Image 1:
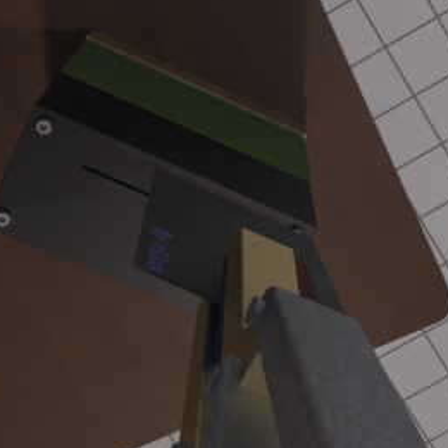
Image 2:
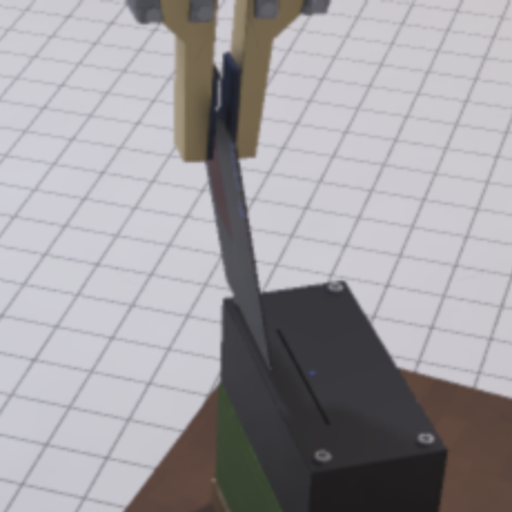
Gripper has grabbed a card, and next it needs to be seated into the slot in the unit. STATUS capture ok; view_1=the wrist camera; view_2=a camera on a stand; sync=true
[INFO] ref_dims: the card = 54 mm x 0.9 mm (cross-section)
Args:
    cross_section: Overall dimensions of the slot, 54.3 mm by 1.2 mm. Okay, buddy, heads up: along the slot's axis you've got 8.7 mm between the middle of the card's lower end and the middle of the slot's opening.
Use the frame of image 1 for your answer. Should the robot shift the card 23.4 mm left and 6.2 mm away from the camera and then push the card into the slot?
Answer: Not yet. Tilt the card's back end 2° left and 10° away from the camera, pivoting on its tip. Then make that move, and guide it straight in.

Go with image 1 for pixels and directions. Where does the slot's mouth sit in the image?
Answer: (159, 199)

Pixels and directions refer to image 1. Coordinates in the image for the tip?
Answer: (233, 204)

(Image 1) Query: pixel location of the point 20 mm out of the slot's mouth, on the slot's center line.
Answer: (152, 228)

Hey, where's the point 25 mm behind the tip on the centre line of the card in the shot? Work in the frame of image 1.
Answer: (238, 228)

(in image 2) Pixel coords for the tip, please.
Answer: (248, 324)

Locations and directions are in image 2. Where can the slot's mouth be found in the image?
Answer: (302, 375)

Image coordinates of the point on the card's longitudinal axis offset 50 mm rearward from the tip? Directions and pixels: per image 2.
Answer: (227, 200)

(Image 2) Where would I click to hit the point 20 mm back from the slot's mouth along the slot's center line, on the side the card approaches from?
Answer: (305, 325)

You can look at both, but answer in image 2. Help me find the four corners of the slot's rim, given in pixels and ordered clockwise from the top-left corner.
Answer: (276, 331), (280, 330), (329, 422), (325, 423)

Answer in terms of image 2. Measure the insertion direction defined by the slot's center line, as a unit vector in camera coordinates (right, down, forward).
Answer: [0.00, 0.74, 0.67]

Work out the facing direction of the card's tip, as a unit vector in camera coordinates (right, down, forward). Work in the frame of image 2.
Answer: [0.17, 0.70, 0.69]

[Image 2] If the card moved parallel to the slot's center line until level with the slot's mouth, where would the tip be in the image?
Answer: (247, 345)

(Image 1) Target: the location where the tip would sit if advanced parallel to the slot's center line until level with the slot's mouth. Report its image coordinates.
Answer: (234, 192)
